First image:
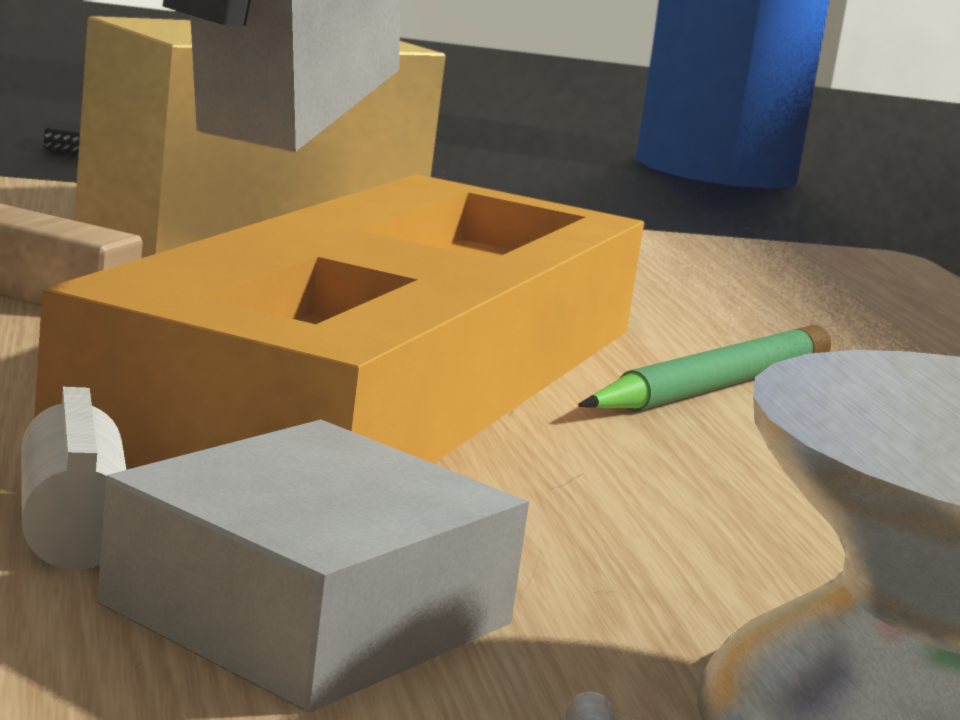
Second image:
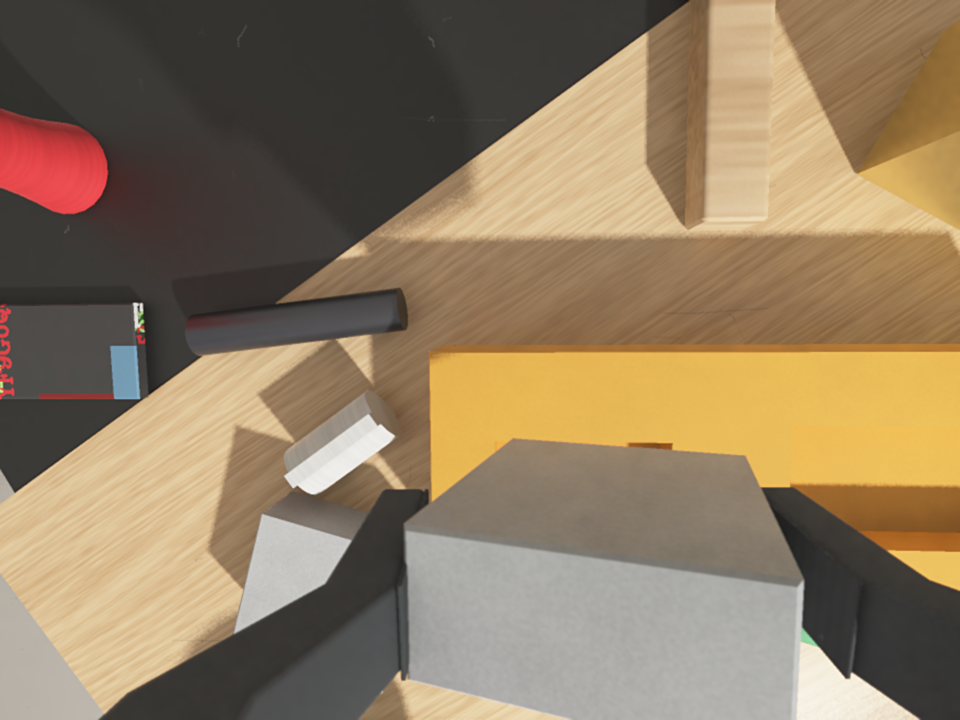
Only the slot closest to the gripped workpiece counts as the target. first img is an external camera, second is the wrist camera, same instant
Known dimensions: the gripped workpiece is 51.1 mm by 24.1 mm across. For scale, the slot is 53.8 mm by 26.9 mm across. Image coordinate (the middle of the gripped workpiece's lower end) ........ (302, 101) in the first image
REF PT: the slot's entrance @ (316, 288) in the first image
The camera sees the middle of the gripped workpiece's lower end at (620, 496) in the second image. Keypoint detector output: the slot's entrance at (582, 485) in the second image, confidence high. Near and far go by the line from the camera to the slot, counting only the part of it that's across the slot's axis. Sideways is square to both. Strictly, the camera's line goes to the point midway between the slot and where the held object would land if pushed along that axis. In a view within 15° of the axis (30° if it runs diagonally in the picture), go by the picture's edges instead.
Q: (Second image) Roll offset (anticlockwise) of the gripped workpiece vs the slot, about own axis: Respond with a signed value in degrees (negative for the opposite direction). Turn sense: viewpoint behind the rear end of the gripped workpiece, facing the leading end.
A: 0

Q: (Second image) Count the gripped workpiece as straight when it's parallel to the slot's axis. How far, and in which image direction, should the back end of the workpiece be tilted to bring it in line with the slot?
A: 15° to the right

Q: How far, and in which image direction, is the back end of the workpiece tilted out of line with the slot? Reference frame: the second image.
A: 15° to the left

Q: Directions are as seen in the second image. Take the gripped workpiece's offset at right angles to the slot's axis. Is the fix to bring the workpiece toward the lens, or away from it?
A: Away from the lens, 8 mm.

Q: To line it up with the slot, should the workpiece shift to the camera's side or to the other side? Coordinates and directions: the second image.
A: the other side
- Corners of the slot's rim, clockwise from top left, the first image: (205, 297), (317, 256), (418, 279), (315, 324)
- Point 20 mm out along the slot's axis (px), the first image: (326, 202)
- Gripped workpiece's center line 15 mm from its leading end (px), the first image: (300, 38)
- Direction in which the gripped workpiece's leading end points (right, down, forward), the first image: [-0.03, 0.86, 0.52]
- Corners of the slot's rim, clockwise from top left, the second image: (494, 441), (672, 442), (670, 529), (495, 526)
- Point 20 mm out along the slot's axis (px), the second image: (590, 508)
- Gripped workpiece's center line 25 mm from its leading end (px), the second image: (607, 541)
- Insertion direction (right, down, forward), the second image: [0.06, -0.09, 0.99]
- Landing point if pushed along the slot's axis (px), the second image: (596, 451)
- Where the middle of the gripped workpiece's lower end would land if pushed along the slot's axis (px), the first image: (284, 275)
